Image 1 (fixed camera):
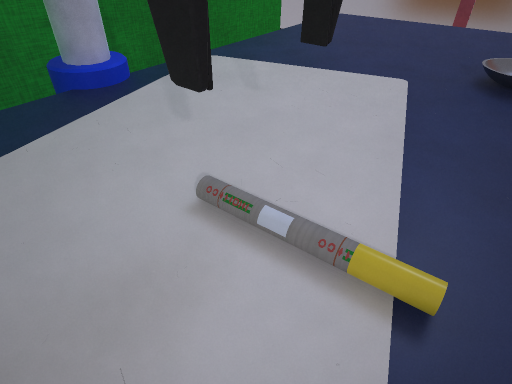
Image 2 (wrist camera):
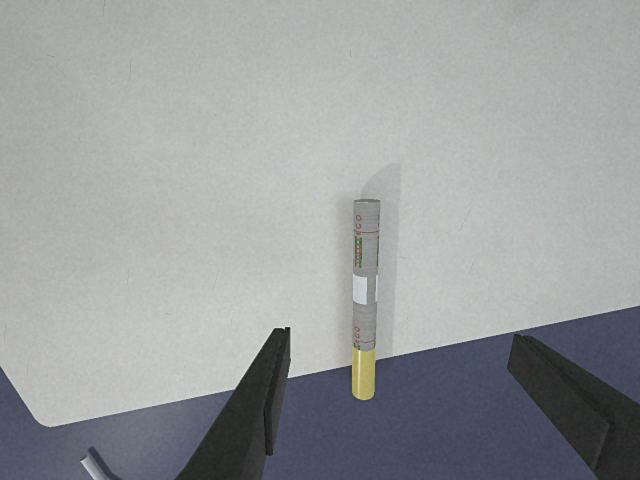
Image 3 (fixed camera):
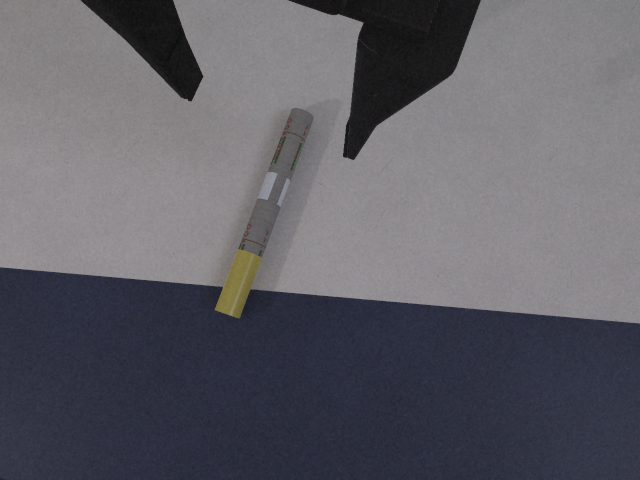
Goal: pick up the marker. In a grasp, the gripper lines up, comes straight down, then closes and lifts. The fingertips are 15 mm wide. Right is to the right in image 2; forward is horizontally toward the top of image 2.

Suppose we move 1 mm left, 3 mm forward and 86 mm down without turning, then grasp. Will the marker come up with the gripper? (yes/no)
yes
